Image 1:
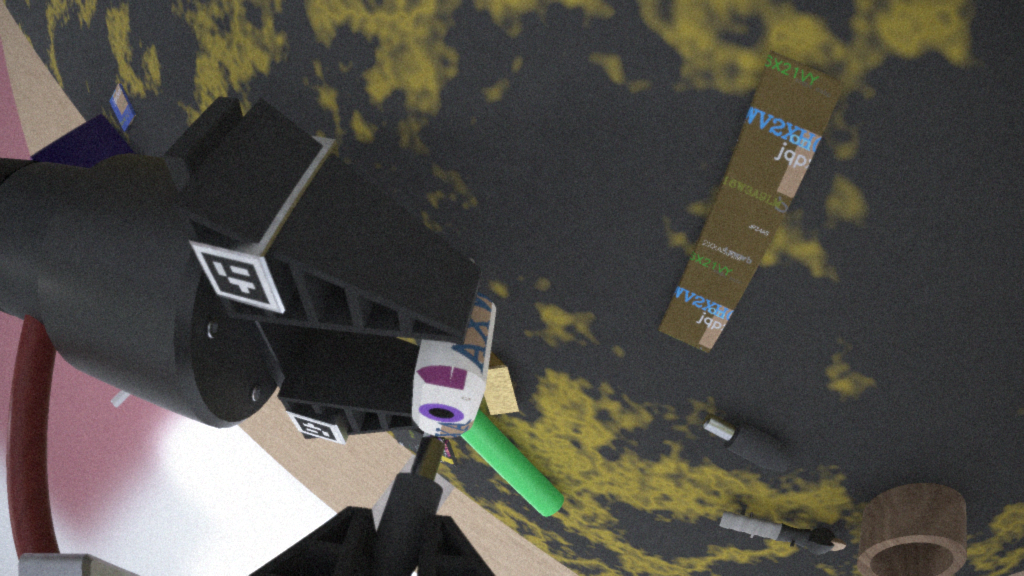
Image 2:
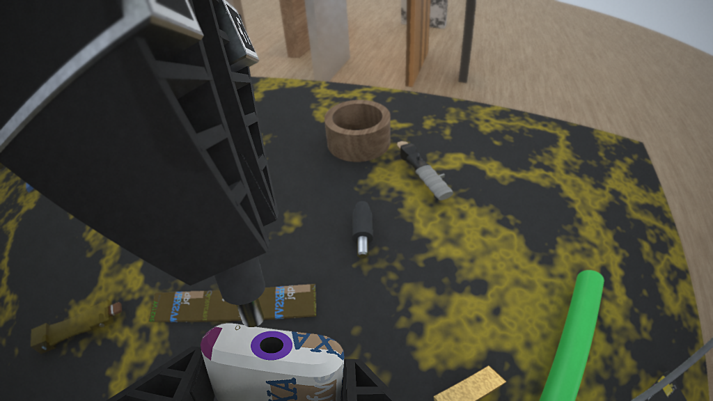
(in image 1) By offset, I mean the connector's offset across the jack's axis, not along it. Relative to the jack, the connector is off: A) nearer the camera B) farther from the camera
A

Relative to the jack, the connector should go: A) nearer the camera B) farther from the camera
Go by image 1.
B

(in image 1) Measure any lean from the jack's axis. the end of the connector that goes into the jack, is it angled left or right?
right

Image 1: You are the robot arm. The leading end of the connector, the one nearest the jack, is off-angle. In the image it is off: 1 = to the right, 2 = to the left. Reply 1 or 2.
1

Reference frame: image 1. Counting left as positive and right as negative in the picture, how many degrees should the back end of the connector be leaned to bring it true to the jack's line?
-8°

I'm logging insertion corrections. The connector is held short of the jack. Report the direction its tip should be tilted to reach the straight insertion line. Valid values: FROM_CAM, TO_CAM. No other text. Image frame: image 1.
TO_CAM

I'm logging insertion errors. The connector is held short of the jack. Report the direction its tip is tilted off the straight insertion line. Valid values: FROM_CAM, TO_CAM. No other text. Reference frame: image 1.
FROM_CAM

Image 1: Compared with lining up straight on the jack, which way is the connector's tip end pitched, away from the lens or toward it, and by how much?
Away from the lens, 6°
